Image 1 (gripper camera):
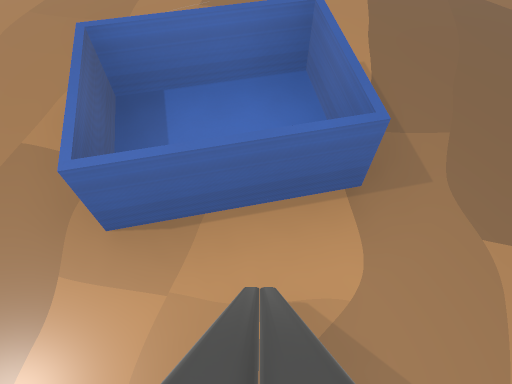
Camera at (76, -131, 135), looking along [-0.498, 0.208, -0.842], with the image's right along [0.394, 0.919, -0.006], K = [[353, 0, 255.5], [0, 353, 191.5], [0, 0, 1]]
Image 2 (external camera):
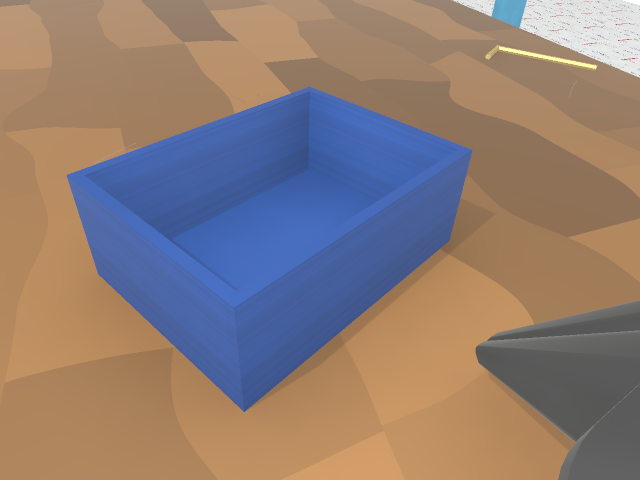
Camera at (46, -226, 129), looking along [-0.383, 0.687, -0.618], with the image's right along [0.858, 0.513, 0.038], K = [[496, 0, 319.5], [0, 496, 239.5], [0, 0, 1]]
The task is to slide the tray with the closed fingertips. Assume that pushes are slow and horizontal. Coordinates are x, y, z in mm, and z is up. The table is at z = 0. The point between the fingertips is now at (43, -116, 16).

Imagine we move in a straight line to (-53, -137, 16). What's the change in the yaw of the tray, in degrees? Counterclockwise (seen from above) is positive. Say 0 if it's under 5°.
-36

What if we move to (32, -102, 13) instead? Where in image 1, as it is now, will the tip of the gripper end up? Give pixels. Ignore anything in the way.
(282, 251)
